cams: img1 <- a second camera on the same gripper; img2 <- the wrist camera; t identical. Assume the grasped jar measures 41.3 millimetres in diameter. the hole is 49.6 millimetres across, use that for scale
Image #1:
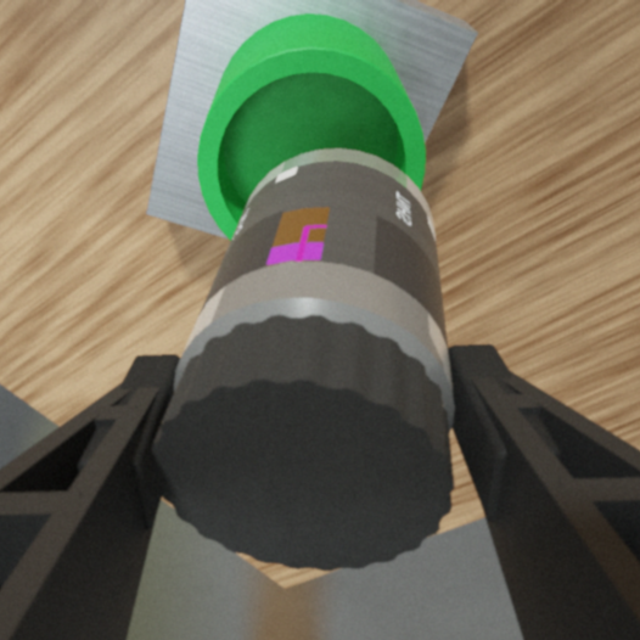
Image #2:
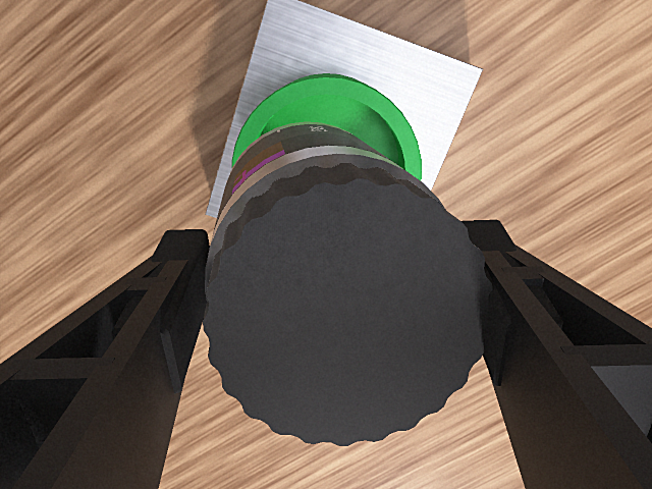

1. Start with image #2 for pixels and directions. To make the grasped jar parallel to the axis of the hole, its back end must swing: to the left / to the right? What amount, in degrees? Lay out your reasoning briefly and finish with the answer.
Leading end at (307, 205)
50 mm back along its center line: (334, 278)
If it were straight, that would be at (296, 282)
The difference has a component of 38.0 px to the right
At about 6.15 px/mm, that's 38.0 / 6.15 = 6.2 mm
Its back end leans asin(6.2 / 50) = 7° that way, so its leading end points to the left
Final answer: 7 deg left
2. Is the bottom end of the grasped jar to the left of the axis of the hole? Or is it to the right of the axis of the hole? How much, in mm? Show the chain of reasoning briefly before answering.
Leading end at (307, 205), hole at (326, 176)
Gap along the axis ≈ 36.1 mm
Pushed straight in, it lands at (310, 176)
Its miss has a component of 15.5 px to the left
Scale that way ≈ 3.18 px/mm
Offset = 15.5 / 3.18 = 4.9 mm
Final answer: 4.9 mm left
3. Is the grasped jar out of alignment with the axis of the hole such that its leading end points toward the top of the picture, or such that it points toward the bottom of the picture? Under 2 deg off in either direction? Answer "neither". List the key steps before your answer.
Leading end at (307, 205)
50 mm back along its center line: (334, 278)
If it were straight, that would be at (296, 282)
The difference has a component of 3.2 px toward the top of the picture
At about 5.69 px/mm, that's 3.2 / 5.69 = 0.6 mm
Its back end leans asin(0.6 / 50) = 1° that way, so its leading end points toward the bottom of the picture
Final answer: neither
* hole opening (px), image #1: (311, 175)
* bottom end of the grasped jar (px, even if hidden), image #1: (336, 241)
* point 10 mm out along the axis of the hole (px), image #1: (311, 190)
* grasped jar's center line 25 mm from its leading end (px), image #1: (326, 307)
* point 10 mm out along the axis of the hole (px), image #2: (326, 182)
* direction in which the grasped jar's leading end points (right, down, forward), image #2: [-0.10, -0.31, 0.95]
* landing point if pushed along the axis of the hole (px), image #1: (329, 174)
